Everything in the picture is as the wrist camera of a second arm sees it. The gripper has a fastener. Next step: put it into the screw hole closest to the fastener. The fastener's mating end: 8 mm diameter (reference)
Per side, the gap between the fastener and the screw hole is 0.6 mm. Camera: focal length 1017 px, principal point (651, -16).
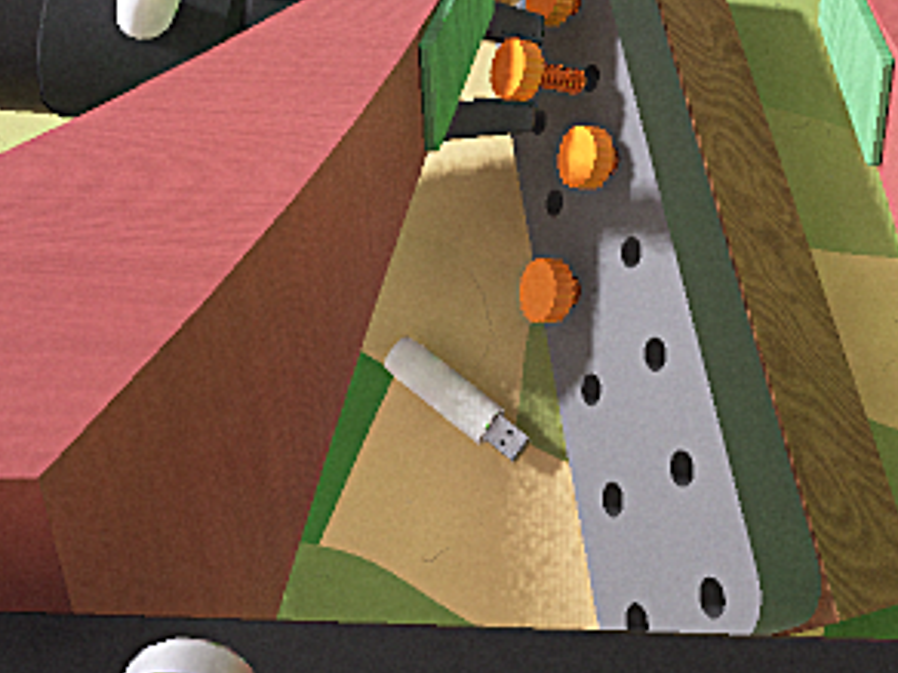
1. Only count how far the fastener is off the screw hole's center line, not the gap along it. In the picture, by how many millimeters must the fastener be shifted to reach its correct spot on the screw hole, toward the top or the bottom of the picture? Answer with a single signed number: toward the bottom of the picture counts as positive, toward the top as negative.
-2 mm
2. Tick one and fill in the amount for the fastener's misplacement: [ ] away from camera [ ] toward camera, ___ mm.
Toward camera, 3 mm
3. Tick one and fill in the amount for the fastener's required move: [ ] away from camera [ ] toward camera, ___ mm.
Away from camera, 3 mm
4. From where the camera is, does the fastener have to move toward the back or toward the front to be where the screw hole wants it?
back
